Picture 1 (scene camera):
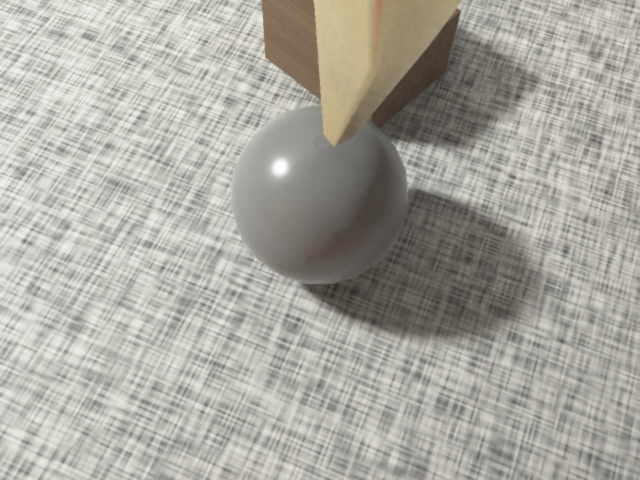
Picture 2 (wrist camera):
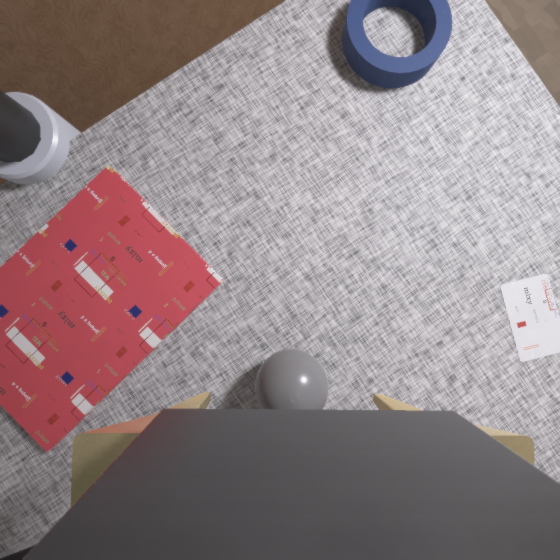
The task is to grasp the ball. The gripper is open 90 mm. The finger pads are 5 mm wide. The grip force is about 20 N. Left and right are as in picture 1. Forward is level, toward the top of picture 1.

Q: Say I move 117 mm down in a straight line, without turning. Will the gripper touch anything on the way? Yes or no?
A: No
